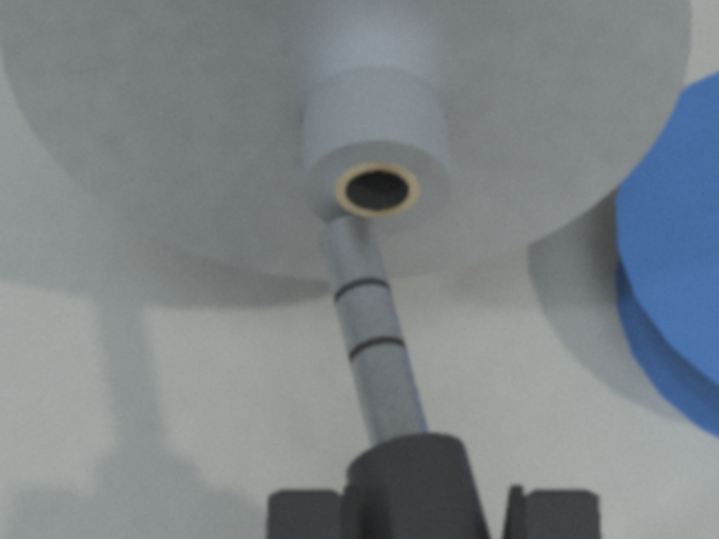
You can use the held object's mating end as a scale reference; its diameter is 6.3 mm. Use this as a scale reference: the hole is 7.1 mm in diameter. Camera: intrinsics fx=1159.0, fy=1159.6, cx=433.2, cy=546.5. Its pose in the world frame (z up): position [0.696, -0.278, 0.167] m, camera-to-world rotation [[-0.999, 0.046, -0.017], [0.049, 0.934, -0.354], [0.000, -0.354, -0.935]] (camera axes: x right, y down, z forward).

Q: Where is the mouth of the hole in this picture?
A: [377, 190]
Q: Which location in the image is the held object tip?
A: [345, 228]
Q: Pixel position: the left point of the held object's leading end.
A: [325, 232]
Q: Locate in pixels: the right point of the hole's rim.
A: [409, 190]
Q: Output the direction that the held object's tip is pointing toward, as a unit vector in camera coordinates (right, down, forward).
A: [-0.24, -0.91, 0.35]
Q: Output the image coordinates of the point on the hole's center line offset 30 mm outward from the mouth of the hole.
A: [386, 440]
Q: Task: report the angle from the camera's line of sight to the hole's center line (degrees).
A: 52
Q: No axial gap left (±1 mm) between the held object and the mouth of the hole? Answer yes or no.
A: Yes
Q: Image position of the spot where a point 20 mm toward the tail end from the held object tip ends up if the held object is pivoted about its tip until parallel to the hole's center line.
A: [349, 385]
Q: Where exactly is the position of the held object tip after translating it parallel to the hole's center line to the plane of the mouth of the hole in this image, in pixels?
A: [344, 224]
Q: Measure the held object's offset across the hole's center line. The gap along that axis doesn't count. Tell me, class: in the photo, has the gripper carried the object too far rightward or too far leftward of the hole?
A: It has carried it too far leftward.
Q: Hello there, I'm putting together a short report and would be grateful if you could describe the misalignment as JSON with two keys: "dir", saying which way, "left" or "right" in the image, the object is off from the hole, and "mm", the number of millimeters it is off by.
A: {"dir": "left", "mm": 4}
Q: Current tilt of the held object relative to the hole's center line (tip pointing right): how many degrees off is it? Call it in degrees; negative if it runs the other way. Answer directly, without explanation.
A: -11
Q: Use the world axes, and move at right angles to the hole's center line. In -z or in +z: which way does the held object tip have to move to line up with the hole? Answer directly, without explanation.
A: +z
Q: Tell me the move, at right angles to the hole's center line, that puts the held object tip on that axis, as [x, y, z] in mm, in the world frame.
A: [-3.9, 0.0, 5.7]
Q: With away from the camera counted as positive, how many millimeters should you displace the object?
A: -6 mm
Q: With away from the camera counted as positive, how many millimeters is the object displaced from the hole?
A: 6 mm
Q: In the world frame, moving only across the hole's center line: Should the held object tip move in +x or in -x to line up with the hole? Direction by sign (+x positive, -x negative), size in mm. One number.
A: -4
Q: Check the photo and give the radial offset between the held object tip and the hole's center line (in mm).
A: 7
